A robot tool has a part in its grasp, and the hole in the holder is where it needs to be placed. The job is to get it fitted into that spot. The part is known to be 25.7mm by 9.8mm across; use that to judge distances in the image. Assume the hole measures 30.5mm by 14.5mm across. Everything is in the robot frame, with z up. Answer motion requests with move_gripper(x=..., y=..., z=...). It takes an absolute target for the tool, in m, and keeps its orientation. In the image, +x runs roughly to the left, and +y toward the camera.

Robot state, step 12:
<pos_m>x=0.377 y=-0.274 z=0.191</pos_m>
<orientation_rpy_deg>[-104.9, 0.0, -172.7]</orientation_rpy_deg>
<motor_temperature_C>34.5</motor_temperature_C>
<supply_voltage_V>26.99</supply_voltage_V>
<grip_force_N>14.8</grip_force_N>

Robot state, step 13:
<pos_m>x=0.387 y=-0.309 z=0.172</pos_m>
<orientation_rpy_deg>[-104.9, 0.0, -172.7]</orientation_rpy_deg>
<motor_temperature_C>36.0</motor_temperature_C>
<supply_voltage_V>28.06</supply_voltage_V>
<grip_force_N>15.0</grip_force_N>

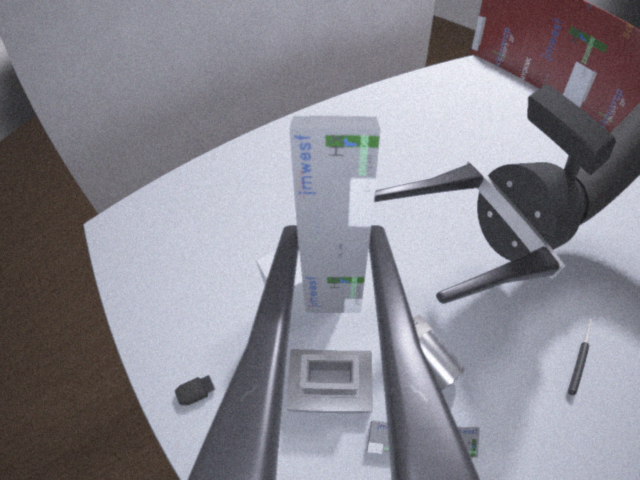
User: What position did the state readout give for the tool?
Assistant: x=0.387 y=-0.309 z=0.172
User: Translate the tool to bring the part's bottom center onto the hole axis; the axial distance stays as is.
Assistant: move_gripper(x=0.388, y=-0.298, z=0.172)
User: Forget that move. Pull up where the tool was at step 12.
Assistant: x=0.377 y=-0.274 z=0.191
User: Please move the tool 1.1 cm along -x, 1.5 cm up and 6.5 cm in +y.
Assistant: move_gripper(x=0.376, y=-0.244, z=0.187)
